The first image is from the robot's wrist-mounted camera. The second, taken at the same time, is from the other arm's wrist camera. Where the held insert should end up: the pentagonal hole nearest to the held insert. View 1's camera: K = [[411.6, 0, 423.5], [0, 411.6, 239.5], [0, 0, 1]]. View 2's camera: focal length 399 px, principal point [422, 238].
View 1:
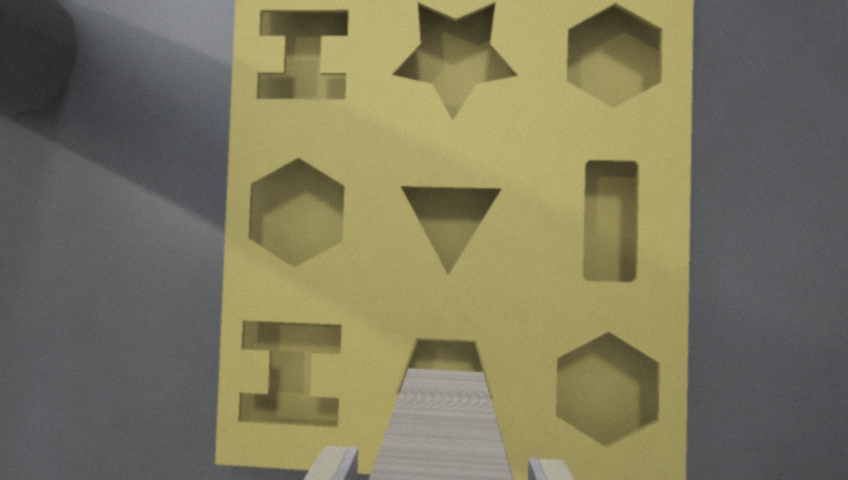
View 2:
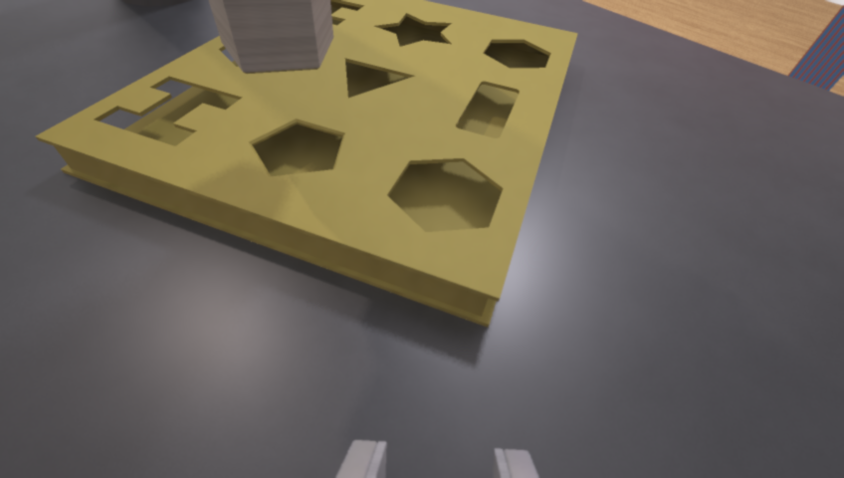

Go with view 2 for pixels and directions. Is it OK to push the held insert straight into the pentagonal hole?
Yes. It's lined up and straight, so guide it straight in.
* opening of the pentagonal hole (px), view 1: [445, 381]
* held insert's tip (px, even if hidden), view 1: [443, 420]
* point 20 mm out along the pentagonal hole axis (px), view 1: [444, 398]
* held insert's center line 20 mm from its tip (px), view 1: [442, 450]
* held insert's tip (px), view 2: [280, 50]
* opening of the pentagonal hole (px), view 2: [299, 146]
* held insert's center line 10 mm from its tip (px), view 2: [274, 21]
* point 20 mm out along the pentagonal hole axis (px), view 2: [291, 105]
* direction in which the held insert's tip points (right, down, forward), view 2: [-0.06, 0.65, 0.75]
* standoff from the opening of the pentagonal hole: 41.4 mm
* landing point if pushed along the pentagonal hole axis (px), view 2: [299, 146]
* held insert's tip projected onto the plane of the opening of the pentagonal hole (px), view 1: [445, 380]
